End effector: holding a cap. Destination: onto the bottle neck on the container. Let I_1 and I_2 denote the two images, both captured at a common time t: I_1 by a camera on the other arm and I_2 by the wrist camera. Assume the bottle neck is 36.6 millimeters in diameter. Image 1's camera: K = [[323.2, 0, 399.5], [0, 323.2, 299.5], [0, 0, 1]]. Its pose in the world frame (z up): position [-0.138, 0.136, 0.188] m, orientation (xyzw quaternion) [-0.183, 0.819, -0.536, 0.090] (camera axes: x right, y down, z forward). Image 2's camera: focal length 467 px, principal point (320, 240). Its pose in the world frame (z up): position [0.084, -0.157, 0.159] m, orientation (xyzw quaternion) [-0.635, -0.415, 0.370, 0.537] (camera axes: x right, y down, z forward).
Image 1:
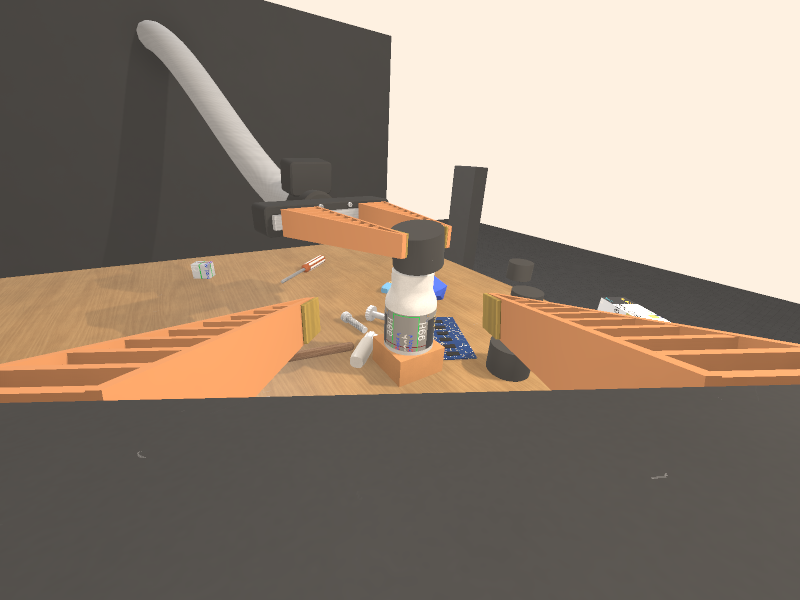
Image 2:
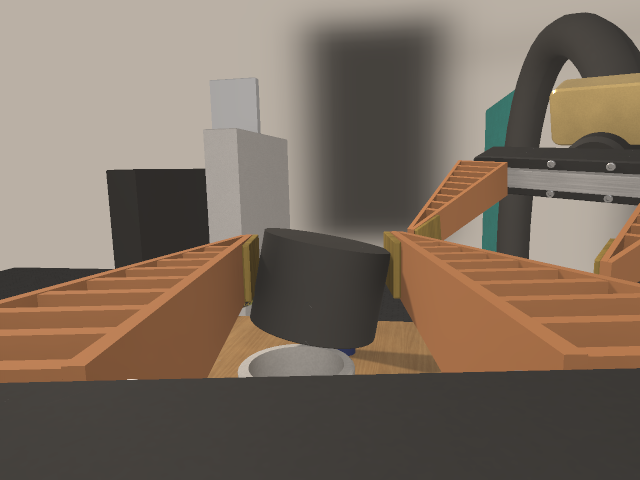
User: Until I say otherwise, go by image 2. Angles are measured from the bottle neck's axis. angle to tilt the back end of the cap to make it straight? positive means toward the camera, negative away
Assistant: +2.4°

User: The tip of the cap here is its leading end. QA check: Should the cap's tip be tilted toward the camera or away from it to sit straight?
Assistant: The tip should be tilted 2.4° away from the camera.

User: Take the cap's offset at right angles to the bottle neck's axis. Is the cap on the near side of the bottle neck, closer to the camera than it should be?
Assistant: No

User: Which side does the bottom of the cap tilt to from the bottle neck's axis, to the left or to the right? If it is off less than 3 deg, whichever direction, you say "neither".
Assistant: left

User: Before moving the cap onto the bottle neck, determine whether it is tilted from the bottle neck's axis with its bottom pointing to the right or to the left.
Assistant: left
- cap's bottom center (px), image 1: (418, 263)
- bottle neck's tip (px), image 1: (413, 269)
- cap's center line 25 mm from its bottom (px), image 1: (417, 234)
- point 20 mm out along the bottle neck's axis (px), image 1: (414, 246)
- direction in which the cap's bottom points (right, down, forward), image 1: [0.06, 0.82, 0.56]
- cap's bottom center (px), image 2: (312, 325)
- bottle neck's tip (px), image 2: (296, 364)
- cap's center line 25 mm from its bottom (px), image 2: (325, 252)
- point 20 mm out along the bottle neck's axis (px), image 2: (294, 302)
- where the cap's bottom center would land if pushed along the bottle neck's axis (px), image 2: (313, 352)
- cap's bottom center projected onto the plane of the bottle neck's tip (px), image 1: (417, 273)
